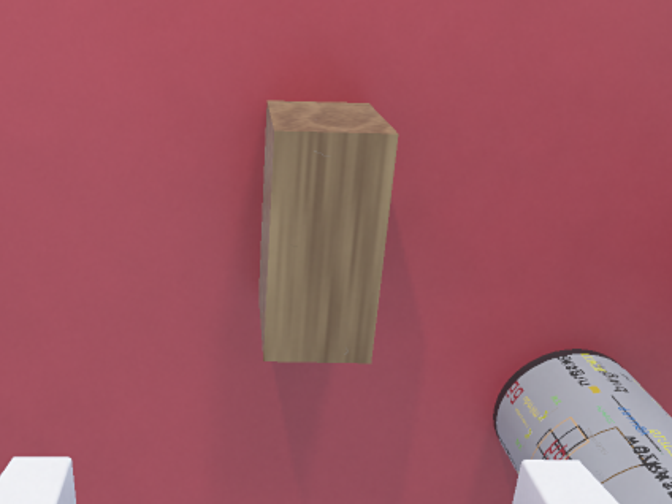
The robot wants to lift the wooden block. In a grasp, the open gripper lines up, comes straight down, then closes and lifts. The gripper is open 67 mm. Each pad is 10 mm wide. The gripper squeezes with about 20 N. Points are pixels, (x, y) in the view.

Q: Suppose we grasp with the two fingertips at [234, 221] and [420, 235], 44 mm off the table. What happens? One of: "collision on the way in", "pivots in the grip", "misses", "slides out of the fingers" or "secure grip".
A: secure grip
